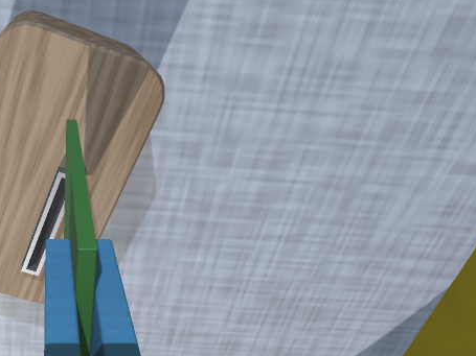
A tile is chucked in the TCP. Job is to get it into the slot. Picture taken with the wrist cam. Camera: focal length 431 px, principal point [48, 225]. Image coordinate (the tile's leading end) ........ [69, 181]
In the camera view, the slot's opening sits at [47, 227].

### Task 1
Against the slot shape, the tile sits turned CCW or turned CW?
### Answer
CCW

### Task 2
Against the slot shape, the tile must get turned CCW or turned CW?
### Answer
CW

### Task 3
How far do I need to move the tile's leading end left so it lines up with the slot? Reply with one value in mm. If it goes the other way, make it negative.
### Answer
7.4

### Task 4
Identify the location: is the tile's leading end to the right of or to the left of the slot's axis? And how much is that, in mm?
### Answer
7.4 mm right

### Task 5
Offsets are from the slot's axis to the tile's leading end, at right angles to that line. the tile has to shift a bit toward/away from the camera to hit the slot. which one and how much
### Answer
away, 22.6 mm

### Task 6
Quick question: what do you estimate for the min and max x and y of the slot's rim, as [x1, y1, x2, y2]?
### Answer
[26, 177, 72, 271]

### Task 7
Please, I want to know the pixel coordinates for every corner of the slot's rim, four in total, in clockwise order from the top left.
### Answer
[61, 177], [72, 180], [35, 271], [26, 269]

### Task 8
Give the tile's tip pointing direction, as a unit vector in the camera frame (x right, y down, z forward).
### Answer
[0.01, -0.50, 0.86]

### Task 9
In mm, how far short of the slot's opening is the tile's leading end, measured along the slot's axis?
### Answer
11.2 mm

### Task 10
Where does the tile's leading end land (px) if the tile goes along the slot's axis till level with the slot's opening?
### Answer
[68, 167]
